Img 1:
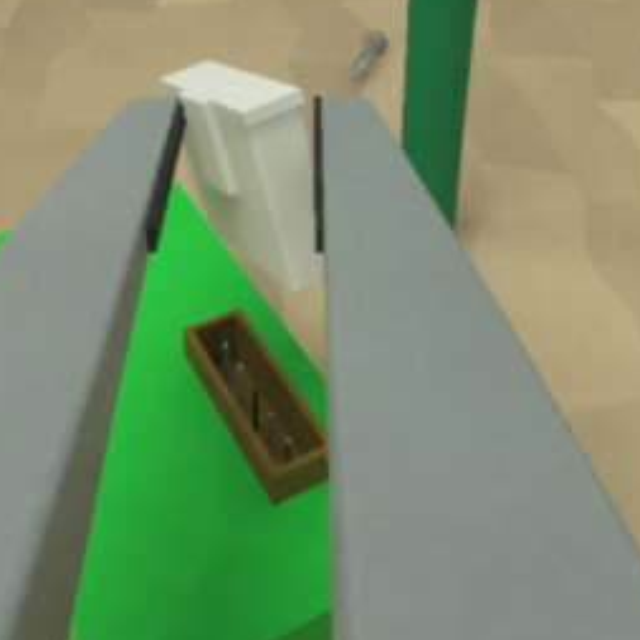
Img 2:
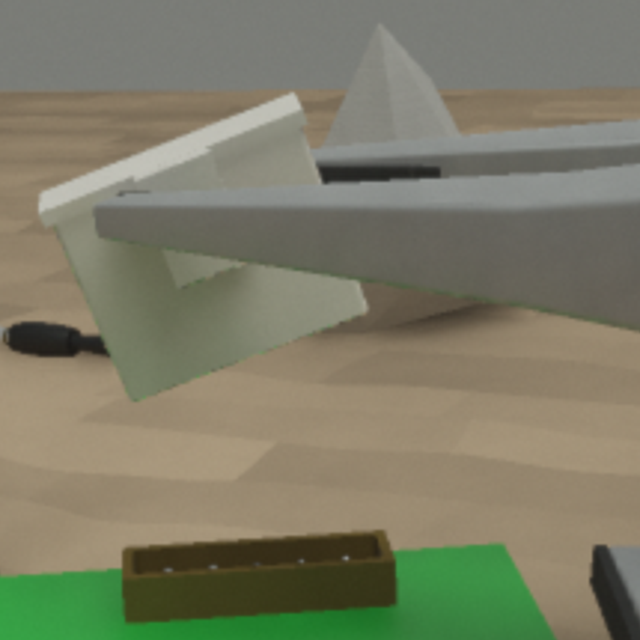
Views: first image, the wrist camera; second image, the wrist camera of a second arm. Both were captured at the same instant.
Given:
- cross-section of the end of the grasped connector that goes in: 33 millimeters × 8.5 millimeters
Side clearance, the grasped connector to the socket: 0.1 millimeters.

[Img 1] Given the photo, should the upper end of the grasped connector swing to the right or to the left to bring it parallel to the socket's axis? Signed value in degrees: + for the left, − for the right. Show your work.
Bottom at (271, 248)
20 mm back along its center line: (237, 132)
If it were straight, that would be at (270, 140)
The difference has a component of 32.6 px to the left
At about 6.66 px/mm, that's 32.6 / 6.66 = 4.9 mm
Its upper end leans asin(4.9 / 20) = 14° that way, so its bottom points to the right
=> -14

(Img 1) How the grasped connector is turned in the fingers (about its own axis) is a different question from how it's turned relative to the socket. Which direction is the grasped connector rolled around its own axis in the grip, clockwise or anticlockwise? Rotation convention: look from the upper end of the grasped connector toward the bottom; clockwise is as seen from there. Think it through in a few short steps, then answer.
Across its bottom, its midline runs from (248, 259) to (295, 237)
Square in the fingers, that would run from (246, 254) to (297, 242)
So it's rolled about 28° anticlockwise
=> Anticlockwise

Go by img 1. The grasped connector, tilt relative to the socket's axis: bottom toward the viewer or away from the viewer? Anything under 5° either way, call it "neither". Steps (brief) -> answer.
If it were straight, the grasped connector would be seen about 51° from end-on
It's seen about 65° from end-on
Its upper end leans 65 - 51 = 14° away from the viewer, so its bottom points toward the viewer
=> Toward

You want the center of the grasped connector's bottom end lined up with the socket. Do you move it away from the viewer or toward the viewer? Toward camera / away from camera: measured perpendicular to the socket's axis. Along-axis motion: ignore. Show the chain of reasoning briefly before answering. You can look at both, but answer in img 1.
Img 1: bottom at (271, 248), socket at (254, 383)
Img 2: bottom at (246, 347), socket at (256, 553)
Let g be the gap along the axis, d the offset away from img 1's camera, and s the offset to the right in img 1
s ≈ 3.3 mm
In img 1 it looks 20.0 mm out along the axis: 0.69 g + 0.73 d - 0.01 s = 20.0
In img 2 it looks 0.1 mm across the axis (right is positive): -0.92 d + 0.4 s = 0.1
Solving: g = 27.6 mm, d = 1.3 mm
=> Toward
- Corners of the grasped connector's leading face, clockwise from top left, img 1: (209, 230), (252, 210), (346, 269), (295, 295)
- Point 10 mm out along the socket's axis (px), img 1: (253, 339)
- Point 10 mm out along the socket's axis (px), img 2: (252, 483)
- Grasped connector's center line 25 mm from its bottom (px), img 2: (176, 174)
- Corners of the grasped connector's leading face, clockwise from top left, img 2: (129, 380), (359, 291), (369, 312), (130, 404)
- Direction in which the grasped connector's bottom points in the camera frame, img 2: [0.35, 0.84, 0.42]
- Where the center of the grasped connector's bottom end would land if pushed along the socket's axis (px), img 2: (256, 544)
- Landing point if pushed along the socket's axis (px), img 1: (273, 377)
